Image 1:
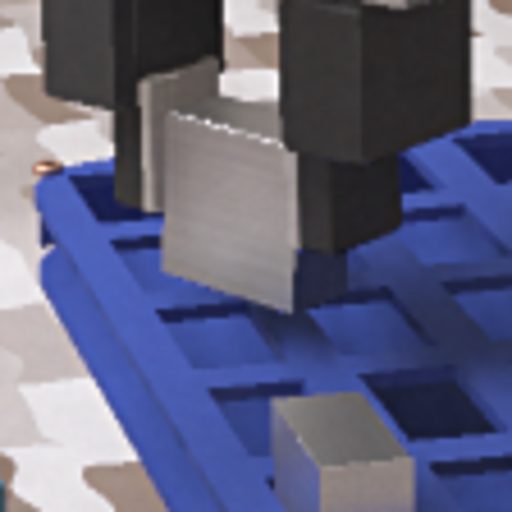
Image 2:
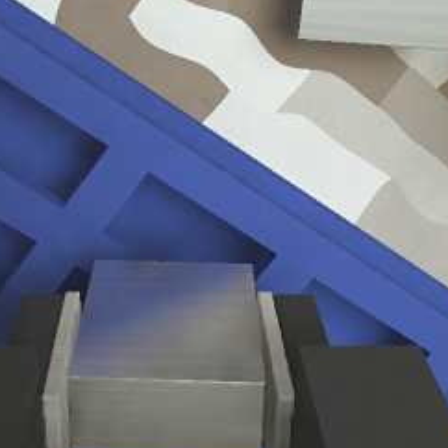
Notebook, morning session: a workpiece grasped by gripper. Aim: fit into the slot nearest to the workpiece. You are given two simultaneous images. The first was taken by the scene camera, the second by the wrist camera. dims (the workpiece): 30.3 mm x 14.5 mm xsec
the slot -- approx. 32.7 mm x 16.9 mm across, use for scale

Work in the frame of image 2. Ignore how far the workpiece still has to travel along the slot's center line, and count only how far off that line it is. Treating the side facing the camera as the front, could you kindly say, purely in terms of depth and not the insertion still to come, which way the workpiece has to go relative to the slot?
Toward the front
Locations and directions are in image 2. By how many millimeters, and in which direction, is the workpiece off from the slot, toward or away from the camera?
5.2 mm away from the camera
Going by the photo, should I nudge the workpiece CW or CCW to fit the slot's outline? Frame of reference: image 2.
Nudge it 35° CW.
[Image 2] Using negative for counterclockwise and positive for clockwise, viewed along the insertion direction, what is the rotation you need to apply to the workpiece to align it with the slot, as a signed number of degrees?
+35°
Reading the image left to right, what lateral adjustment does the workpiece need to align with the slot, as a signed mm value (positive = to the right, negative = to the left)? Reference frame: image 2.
+3.7 mm
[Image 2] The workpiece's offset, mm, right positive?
-3.7 mm
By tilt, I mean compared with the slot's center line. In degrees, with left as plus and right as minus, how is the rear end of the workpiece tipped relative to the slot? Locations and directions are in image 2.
+3°
